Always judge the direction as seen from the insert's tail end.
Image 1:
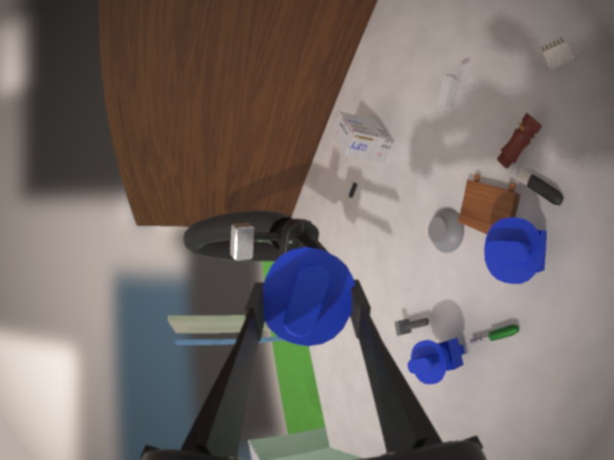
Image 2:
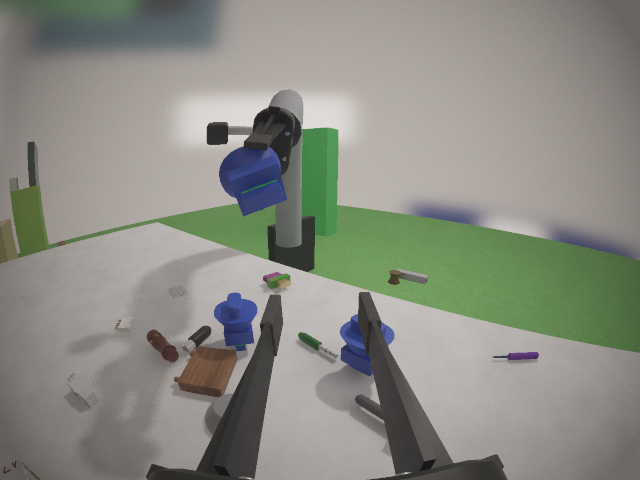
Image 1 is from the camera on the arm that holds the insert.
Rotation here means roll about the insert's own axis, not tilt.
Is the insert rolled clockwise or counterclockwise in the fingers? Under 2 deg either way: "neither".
Clockwise
